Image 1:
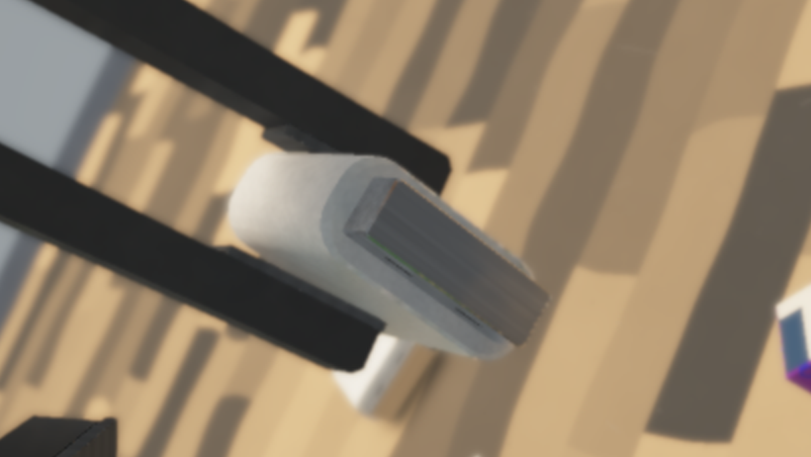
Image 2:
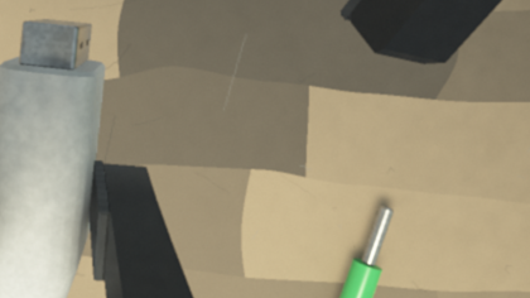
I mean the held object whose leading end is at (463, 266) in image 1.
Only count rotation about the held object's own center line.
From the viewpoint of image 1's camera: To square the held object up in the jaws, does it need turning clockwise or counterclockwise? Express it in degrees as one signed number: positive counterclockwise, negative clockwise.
6.2
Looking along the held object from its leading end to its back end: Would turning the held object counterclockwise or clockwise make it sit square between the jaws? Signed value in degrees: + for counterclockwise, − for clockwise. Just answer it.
6.2
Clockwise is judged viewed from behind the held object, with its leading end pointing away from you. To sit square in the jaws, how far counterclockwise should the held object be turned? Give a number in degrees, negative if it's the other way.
-6.2
